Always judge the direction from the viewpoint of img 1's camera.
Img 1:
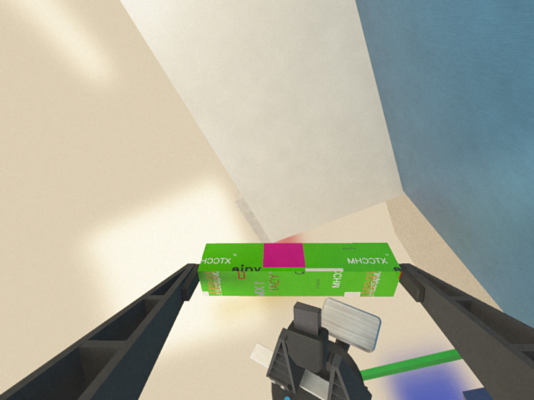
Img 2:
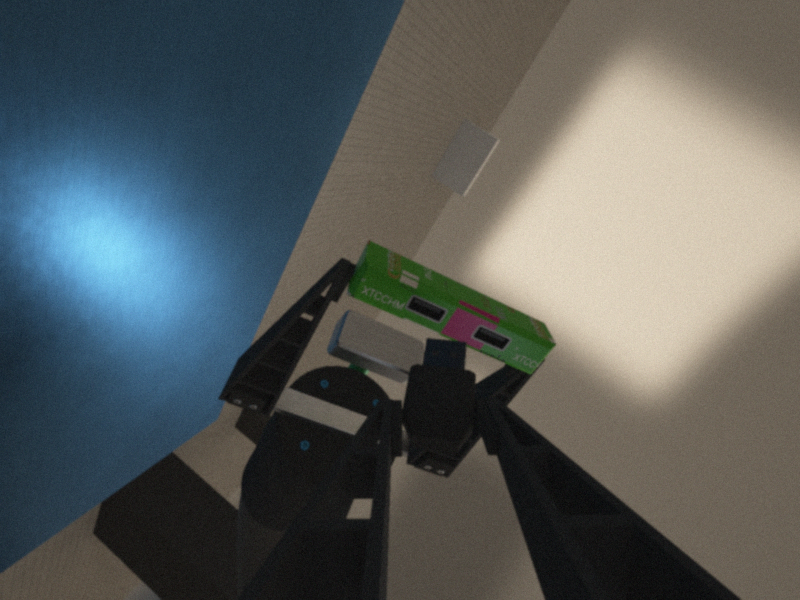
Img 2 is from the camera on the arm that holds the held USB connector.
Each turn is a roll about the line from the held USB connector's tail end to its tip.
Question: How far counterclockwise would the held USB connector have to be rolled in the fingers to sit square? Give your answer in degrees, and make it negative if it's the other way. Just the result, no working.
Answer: 1

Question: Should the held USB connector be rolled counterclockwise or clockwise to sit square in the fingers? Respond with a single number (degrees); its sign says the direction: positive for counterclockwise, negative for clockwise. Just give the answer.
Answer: 1
